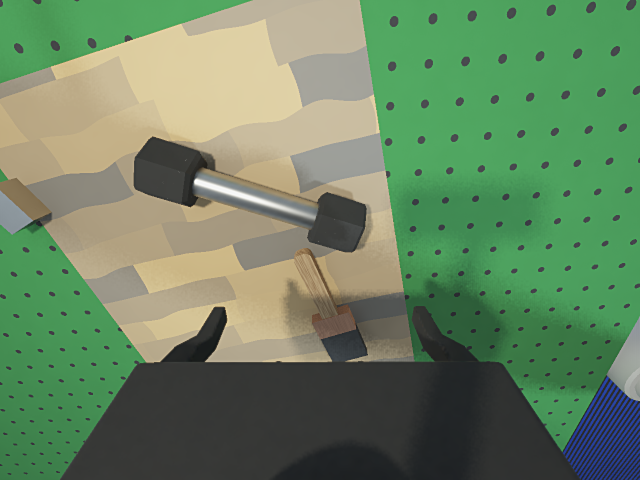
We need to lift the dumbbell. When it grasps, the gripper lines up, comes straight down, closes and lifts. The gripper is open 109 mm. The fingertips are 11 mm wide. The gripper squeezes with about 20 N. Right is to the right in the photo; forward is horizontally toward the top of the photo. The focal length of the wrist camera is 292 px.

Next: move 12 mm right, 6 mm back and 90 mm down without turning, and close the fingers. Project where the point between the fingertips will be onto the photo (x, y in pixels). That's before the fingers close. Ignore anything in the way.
(332, 248)

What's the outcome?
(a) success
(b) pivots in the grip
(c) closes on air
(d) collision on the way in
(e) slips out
e

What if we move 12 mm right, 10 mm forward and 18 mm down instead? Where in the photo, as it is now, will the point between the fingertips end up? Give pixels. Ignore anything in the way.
(338, 281)

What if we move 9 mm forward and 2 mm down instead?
(319, 298)

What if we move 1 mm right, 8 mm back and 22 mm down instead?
(320, 300)

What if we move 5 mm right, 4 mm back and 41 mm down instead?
(326, 278)
